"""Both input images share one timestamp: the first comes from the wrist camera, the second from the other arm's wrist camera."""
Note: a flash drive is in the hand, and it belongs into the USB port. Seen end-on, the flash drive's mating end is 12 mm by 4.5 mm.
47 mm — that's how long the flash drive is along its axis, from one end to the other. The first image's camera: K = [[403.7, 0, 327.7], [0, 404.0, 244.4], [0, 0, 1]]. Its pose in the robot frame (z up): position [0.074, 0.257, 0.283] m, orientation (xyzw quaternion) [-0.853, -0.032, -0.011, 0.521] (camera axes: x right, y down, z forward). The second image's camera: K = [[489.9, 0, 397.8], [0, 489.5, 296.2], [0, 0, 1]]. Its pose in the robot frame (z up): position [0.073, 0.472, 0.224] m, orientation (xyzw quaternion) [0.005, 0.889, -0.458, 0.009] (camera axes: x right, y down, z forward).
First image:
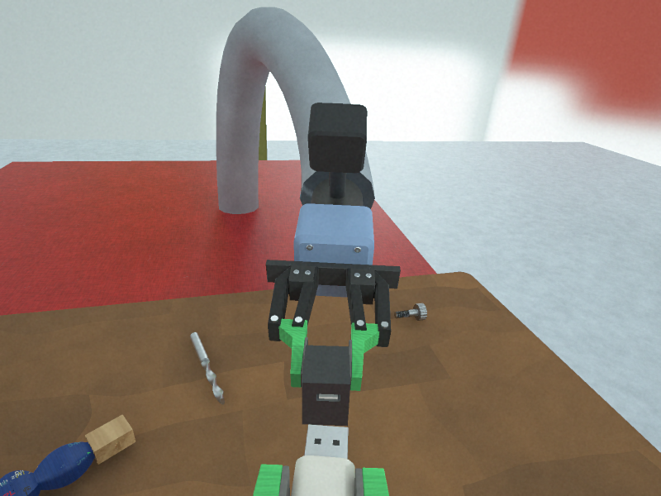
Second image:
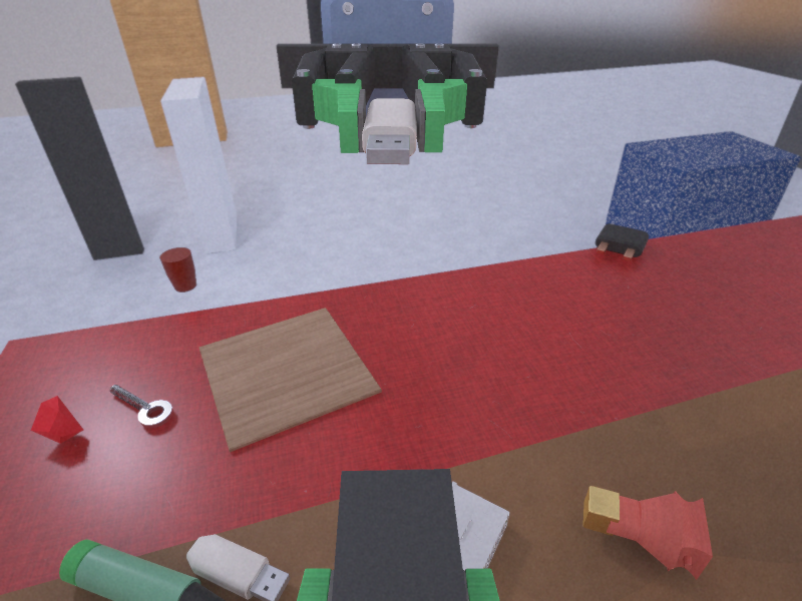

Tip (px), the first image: (328, 430)
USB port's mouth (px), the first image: (328, 397)
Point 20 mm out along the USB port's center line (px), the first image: (327, 431)
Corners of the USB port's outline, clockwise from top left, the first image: (316, 393), (340, 394), (340, 401), (316, 400)
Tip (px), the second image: (387, 156)
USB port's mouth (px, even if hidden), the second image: (390, 494)
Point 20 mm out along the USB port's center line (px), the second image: (389, 425)
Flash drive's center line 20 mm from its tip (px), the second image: (390, 133)
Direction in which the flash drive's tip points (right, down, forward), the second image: [-0.02, 0.59, -0.80]
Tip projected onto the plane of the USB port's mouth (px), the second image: (391, 302)
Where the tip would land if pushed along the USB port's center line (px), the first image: (330, 304)
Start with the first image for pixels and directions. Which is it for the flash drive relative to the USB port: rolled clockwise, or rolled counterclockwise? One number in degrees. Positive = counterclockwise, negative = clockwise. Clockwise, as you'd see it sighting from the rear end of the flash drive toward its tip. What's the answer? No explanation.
0.0
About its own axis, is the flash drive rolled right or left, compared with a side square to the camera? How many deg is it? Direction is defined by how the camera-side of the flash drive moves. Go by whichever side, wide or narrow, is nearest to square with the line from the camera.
1.5 degrees left
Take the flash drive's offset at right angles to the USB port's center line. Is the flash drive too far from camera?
No
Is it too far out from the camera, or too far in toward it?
Too far in toward the camera, 57 mm.
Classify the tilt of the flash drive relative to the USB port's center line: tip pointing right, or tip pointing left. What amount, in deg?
2.8 degrees right
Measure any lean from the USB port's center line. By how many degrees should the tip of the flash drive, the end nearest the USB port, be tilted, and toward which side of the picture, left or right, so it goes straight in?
2.8° to the left
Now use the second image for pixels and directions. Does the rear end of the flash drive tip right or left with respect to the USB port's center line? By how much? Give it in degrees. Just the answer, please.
2.8 degrees right
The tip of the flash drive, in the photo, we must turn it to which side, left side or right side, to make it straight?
right
